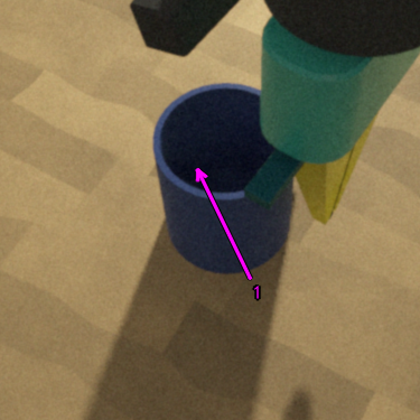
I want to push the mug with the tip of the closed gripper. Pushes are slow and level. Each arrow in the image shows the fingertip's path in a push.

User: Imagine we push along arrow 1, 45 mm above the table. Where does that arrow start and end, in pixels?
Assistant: From (250, 278) to (197, 170)

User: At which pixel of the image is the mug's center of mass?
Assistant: (234, 179)

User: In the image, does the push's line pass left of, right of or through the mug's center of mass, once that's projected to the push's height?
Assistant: Left of it

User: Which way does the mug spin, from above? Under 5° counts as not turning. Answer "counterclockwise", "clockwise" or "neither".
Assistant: clockwise
